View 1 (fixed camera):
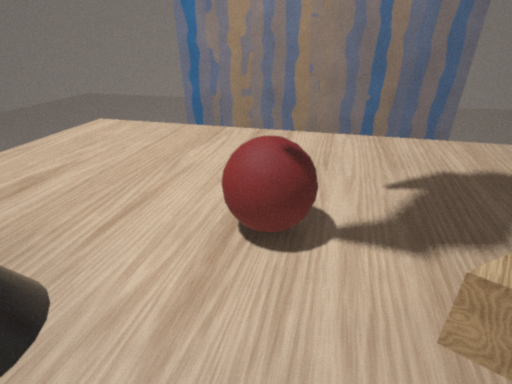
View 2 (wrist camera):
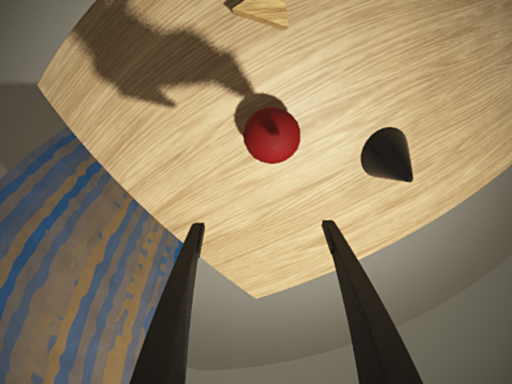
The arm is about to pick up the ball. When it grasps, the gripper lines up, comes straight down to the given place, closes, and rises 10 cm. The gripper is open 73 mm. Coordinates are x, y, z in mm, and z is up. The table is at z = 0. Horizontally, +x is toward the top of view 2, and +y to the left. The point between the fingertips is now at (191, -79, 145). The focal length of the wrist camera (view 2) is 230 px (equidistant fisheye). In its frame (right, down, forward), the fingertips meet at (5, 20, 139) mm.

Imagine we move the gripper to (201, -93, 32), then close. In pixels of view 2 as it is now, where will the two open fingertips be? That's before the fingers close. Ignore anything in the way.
(235, 137) and (307, 137)

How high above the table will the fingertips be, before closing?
32 mm

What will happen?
It's held firmly, and lifts cleanly.
